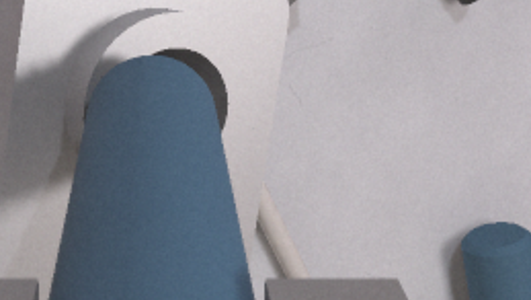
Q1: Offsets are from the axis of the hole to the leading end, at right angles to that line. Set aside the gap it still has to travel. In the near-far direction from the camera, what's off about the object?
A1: It's too near the camera.
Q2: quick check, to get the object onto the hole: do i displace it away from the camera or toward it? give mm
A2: away from the camera, 6.6 mm
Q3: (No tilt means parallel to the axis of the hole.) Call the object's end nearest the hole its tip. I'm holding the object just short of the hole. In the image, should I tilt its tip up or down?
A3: Down
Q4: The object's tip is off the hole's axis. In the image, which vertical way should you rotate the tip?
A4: Down
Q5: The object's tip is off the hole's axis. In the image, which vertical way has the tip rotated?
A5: Up
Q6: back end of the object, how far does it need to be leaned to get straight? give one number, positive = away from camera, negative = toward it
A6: +21°
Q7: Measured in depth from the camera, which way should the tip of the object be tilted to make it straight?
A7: Toward the camera
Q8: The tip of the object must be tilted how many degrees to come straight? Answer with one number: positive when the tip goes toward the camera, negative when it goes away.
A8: +21°
